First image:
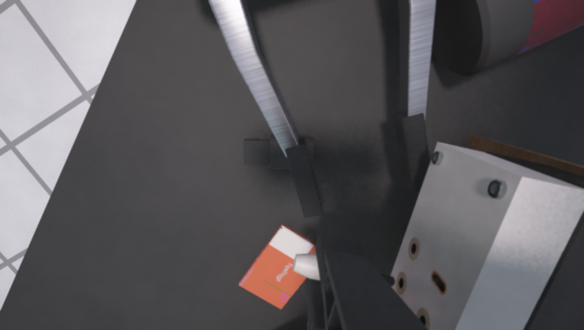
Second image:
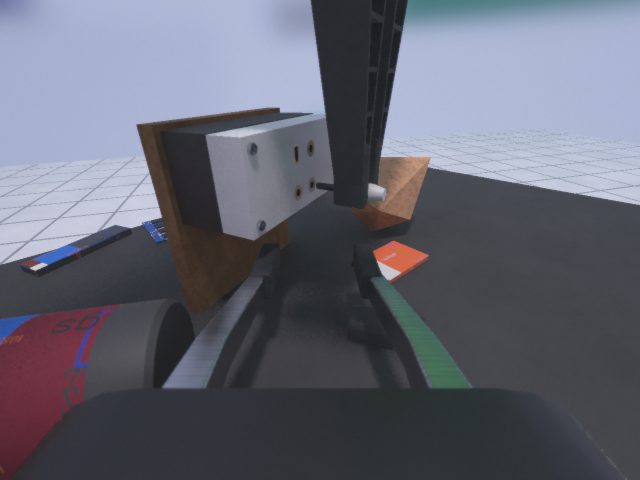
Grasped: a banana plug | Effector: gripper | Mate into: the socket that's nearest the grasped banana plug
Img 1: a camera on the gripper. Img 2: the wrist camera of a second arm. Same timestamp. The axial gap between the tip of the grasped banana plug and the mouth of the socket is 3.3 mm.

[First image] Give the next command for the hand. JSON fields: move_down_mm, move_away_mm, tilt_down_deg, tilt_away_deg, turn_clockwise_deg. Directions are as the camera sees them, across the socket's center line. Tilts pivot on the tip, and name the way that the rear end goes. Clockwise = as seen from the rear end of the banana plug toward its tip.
{"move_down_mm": 0.0, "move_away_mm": 0.0, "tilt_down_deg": 0, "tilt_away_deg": 0, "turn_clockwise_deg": 0}
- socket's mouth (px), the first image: (401, 283)
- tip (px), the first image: (393, 281)
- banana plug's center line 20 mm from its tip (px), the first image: (346, 272)
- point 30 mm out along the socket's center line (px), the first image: (329, 269)
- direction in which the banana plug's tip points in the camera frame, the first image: [0.98, 0.21, 0.06]
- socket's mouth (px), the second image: (312, 184)
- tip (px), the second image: (316, 185)
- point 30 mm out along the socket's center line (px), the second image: (359, 191)
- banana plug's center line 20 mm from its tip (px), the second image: (347, 189)
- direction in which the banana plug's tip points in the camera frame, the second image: [-0.89, -0.20, 0.42]
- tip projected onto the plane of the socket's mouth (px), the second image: (312, 184)
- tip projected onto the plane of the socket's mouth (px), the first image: (401, 283)
